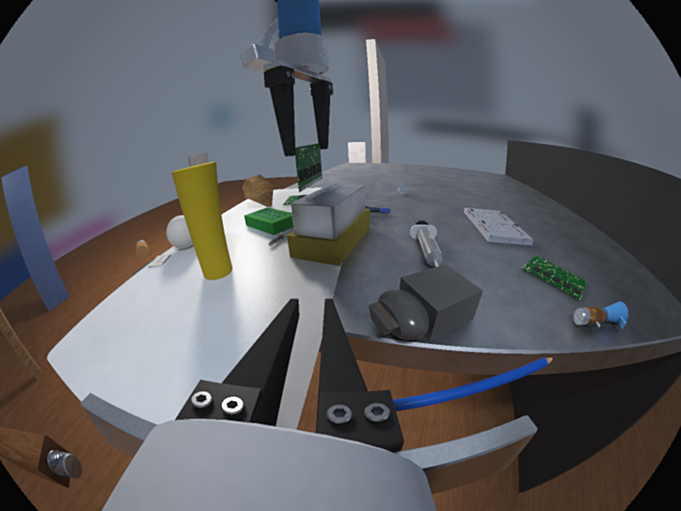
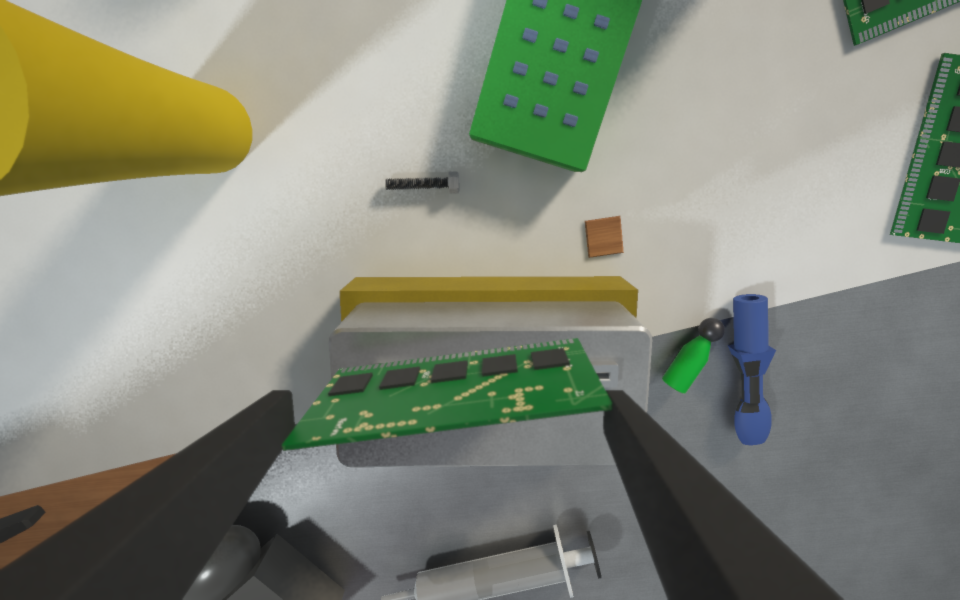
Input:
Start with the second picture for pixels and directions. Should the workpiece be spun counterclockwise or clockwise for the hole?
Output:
Clockwise

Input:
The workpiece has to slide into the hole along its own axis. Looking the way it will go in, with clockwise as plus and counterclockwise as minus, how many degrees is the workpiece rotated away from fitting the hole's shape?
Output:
-7.8°

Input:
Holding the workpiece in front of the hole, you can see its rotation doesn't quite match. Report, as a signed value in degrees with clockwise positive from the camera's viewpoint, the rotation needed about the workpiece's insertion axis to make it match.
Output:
+7.8 degrees

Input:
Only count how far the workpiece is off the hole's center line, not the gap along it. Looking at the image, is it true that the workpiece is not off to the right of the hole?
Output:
Yes

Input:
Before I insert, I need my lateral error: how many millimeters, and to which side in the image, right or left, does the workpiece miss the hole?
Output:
12 mm, left

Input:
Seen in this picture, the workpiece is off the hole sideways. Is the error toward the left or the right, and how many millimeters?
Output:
Toward the left, 12 mm

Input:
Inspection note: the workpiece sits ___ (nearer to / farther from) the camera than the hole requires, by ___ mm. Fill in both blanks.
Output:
Nearer to, 10 mm

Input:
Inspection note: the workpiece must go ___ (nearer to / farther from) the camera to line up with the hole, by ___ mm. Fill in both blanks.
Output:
Farther from, 10 mm

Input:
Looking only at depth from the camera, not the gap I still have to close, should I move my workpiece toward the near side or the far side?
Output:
Toward the far side.

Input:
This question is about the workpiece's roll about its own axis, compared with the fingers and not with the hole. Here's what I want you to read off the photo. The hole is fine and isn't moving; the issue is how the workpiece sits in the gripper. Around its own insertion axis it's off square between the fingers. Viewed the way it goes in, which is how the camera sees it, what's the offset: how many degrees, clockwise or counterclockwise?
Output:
7.8 degrees counterclockwise

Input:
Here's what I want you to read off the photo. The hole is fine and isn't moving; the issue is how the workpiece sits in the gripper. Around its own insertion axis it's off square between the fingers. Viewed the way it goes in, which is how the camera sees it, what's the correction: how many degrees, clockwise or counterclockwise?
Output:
7.8 degrees clockwise

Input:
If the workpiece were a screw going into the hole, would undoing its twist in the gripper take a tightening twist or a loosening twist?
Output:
It would take a tightening twist of 7.8 degrees.
